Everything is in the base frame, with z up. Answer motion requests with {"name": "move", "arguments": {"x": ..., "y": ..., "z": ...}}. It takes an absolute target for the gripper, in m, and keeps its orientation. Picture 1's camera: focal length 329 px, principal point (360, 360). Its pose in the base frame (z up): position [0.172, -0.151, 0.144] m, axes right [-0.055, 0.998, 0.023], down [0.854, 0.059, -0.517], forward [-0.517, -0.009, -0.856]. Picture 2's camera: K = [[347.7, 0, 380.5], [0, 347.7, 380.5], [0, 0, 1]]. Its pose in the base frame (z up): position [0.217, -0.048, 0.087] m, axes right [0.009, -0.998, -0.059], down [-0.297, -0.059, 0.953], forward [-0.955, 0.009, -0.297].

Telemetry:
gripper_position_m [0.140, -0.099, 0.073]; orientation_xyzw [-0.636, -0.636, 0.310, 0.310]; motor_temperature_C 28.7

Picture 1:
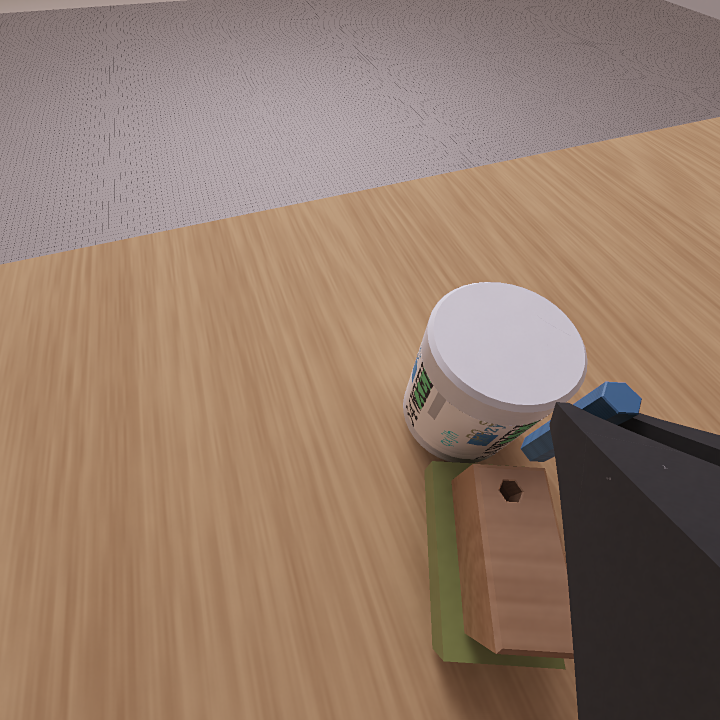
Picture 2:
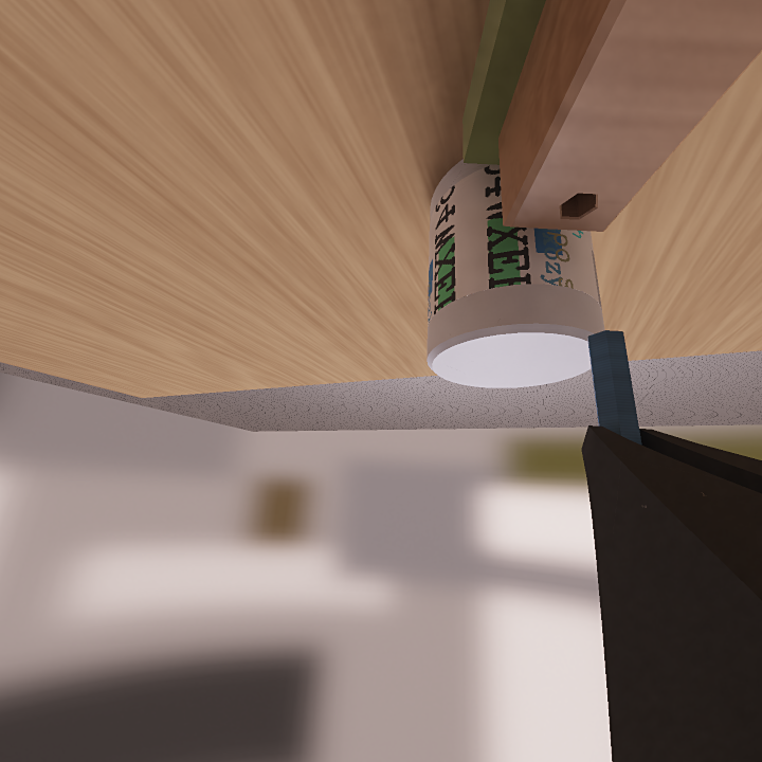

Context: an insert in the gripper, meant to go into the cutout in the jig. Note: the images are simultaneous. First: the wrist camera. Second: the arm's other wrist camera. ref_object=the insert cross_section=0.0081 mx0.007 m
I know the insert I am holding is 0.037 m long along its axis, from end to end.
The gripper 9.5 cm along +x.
{"name": "move", "arguments": {"x": 0.235, "y": -0.099, "z": 0.073}}
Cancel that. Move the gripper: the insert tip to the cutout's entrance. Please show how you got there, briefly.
Now at [0.140, -0.099, 0.073]
Move by [0.006, 0.006, -0.032]
x: 0.140 + 0.006 = 0.146
y: -0.099 + 0.006 = -0.093
z: 0.073 - 0.032 = 0.041
=> {"name": "move", "arguments": {"x": 0.146, "y": -0.093, "z": 0.041}}
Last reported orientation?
[-0.636, -0.636, 0.310, 0.310]
